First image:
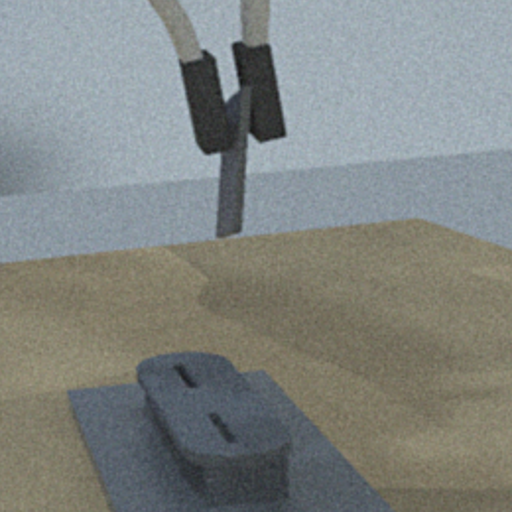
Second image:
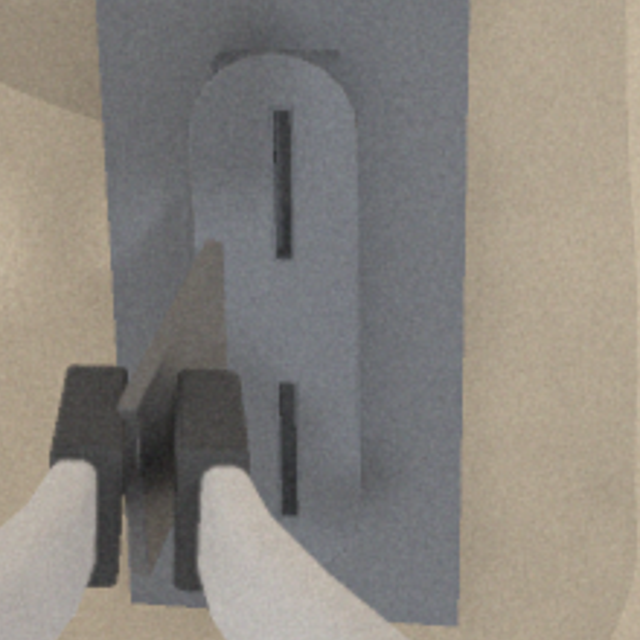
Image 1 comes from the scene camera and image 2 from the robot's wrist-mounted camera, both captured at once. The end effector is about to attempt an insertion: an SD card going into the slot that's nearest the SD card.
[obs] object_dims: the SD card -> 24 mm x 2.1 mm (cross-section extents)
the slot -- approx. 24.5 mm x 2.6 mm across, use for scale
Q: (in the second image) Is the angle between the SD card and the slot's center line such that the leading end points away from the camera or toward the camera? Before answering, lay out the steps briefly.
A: Leading end at (218, 319)
30 mm back along its center line: (139, 482)
If it were straight, that would be at (179, 433)
The difference has a component of 65.4 px away from the camera
At about 8.29 px/mm, that's 65.4 / 8.29 = 7.9 mm
Its tail end leans asin(7.9 / 30) = 15° that way, so its leading end points toward the camera
Answer: toward
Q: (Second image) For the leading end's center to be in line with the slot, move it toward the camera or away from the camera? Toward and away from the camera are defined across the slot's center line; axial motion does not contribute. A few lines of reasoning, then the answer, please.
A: The second image: leading end at (218, 319), slot at (282, 187)
The first image: leading end at (228, 235), slot at (222, 425)
Let g be the gap along the axis, d the offset away from the second image's camera, and s the offset to the right in the second image
s ≈ -2.9 mm
In the second image it looks 18.2 mm out along the axis: 0.32 g + 0.95 d + 0.02 s = 18.2
In the first image it looks 43.6 mm out along the axis: 0.95 g + 0.31 d + 0.04 s = 43.6
Solving: g = 44.7 mm, d = 4.2 mm
Answer: toward
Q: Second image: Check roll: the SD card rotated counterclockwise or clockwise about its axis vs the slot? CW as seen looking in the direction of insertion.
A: clockwise
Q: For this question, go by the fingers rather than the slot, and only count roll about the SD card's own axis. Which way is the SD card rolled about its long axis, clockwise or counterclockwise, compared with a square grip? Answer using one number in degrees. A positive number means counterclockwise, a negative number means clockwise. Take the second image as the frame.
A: +5
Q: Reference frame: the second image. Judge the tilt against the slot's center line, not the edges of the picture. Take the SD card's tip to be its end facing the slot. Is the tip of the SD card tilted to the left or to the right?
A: The tip is tilted to the right.
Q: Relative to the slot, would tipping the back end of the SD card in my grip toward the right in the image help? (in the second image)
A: Yes
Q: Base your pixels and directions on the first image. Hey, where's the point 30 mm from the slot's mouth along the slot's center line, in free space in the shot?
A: (216, 302)
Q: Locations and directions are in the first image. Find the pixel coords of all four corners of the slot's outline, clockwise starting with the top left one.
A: (206, 411), (216, 410), (239, 440), (228, 441)
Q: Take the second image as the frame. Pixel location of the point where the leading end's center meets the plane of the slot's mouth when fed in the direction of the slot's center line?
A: (256, 206)
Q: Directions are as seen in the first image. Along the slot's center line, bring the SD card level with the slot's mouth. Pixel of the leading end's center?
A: (236, 419)
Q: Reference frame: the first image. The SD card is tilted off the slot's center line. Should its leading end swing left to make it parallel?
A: no
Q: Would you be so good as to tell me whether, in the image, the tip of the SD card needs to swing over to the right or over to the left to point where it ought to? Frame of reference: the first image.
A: It needs to swing 6° over to the right.
